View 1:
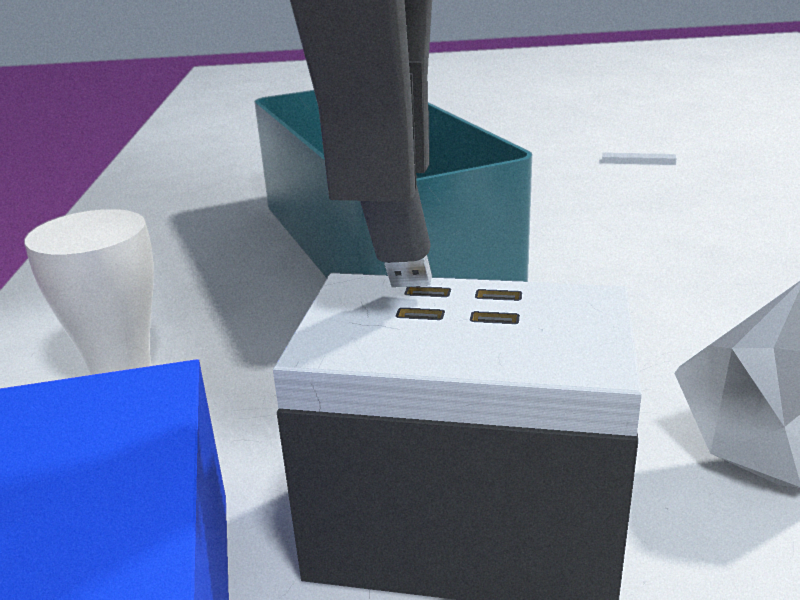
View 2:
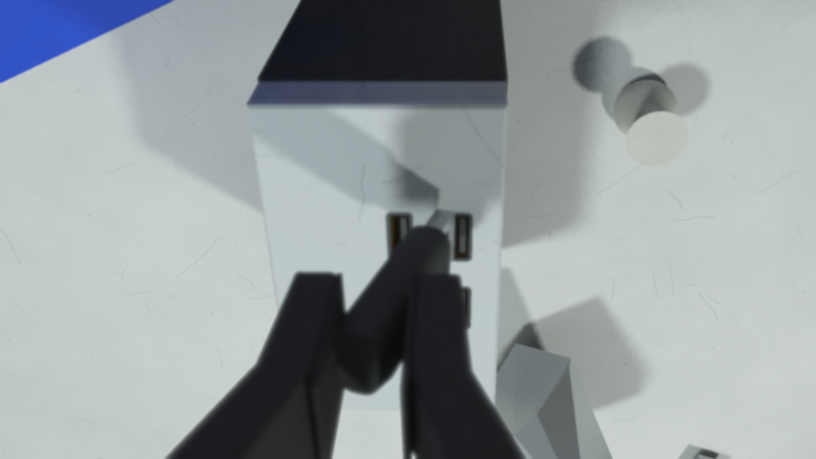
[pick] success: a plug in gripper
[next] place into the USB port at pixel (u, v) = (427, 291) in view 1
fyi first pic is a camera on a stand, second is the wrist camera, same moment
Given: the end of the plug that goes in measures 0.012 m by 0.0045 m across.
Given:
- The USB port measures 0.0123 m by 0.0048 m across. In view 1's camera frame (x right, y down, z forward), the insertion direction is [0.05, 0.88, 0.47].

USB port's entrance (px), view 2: (458, 237)
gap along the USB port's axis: 4.6 mm
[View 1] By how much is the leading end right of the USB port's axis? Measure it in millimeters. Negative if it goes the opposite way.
-4.8
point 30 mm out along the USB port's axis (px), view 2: (457, 319)
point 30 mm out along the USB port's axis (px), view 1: (424, 199)
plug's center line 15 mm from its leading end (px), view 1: (401, 243)
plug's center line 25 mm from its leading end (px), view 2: (409, 286)
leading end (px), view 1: (411, 282)
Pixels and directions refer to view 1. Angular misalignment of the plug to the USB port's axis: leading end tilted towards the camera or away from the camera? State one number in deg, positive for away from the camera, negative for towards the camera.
+14
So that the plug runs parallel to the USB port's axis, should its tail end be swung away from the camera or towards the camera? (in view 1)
away
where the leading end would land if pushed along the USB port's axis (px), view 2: (445, 222)
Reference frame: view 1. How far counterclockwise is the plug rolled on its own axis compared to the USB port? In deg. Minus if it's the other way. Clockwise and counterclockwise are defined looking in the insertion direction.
0
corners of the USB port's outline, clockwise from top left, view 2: (448, 215), (469, 215), (468, 258), (448, 258)
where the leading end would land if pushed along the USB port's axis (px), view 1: (412, 295)
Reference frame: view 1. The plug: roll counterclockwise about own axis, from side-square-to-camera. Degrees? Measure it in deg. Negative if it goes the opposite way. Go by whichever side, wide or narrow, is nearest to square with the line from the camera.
-18
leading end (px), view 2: (445, 233)
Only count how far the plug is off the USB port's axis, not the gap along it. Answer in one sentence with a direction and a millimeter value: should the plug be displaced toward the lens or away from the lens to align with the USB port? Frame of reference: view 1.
It should be displaced 2.3 mm away from the lens.
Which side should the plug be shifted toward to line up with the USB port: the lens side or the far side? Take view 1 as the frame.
the far side
